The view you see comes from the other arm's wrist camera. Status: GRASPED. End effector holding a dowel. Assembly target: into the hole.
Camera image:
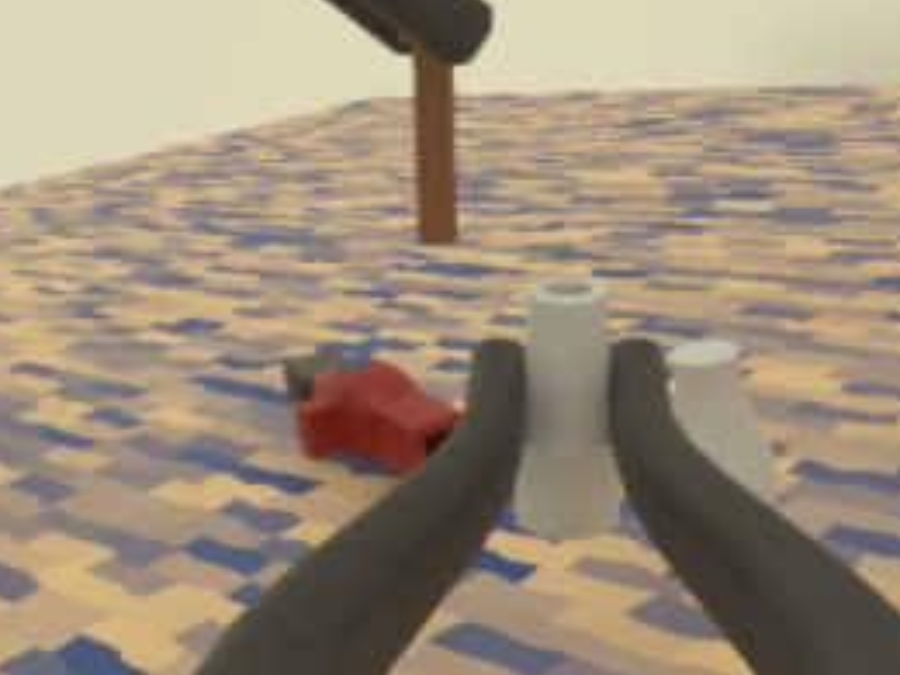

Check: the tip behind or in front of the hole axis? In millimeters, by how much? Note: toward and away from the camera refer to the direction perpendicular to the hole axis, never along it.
15 mm behind
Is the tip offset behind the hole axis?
yes
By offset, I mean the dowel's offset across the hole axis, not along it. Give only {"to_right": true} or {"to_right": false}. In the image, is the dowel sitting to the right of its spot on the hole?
{"to_right": false}
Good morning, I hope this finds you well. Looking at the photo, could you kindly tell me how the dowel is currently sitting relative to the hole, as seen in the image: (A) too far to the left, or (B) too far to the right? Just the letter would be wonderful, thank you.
A
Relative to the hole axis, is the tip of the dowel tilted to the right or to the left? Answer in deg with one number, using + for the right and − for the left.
0.0
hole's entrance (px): (567, 288)
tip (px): (437, 241)
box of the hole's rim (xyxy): [542, 281, 592, 295]
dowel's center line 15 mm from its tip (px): (434, 129)
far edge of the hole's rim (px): (566, 281)
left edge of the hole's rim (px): (542, 288)
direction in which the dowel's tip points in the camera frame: [0.01, 0.98, 0.21]
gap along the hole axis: 3 mm
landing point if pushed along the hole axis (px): (437, 260)
